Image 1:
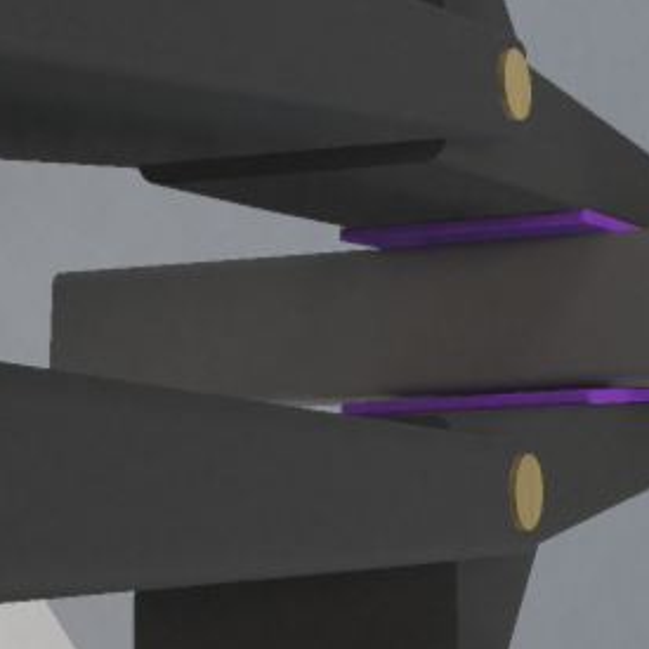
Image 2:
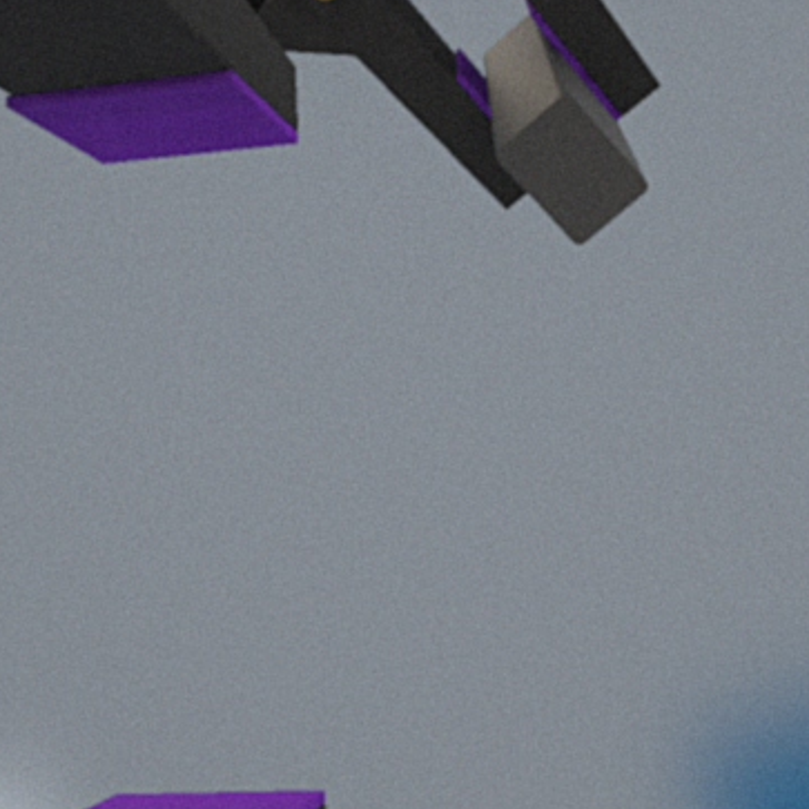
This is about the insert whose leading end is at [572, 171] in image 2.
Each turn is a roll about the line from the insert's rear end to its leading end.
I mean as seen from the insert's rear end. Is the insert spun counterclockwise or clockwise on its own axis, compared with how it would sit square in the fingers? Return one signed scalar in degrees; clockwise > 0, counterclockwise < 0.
2

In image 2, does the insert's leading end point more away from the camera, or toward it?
toward

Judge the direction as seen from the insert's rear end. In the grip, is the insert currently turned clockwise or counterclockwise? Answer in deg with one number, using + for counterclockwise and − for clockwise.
-2

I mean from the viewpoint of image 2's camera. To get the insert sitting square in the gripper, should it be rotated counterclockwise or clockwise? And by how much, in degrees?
clockwise, 2°
